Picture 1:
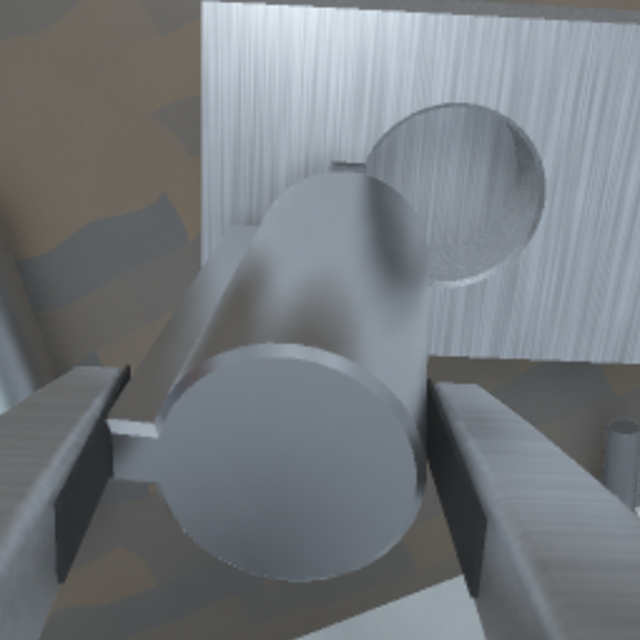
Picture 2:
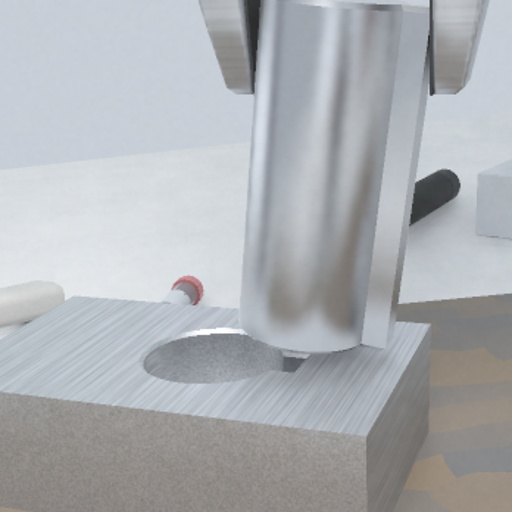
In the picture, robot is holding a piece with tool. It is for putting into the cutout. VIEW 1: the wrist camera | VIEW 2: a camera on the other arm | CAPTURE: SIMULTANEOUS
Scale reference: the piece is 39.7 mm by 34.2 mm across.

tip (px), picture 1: (342, 253)
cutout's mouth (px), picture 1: (451, 199)
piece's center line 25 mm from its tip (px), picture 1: (329, 301)
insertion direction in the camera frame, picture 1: [-0.01, -0.43, 0.90]
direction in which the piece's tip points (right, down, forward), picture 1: [0.11, -0.43, 0.90]
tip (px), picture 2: (304, 329)
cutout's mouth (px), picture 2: (213, 354)
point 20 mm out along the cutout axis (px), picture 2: (207, 280)
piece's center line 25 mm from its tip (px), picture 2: (313, 236)
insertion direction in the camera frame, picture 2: [0.04, 0.93, 0.37]
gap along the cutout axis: 4.9 mm
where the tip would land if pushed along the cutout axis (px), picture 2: (304, 346)
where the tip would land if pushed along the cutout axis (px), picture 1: (341, 245)
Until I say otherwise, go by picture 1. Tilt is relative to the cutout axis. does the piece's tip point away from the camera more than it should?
yes
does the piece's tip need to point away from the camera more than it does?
no
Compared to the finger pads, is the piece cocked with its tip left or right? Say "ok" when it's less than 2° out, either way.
right
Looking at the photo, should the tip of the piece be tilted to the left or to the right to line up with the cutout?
To the left.
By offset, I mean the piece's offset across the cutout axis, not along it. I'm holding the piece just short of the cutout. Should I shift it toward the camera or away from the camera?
I should shift it toward the camera.
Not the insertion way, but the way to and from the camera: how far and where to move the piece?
2.4 mm closer to the camera
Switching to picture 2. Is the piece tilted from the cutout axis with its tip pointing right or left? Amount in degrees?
left, 7°
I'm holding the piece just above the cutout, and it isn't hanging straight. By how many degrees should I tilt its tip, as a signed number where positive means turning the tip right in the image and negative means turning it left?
7°
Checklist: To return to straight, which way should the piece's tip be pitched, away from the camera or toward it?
The tip should be pitched 3° toward the camera.
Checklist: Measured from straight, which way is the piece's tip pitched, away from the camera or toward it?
The tip is pitched 3° away from the camera.
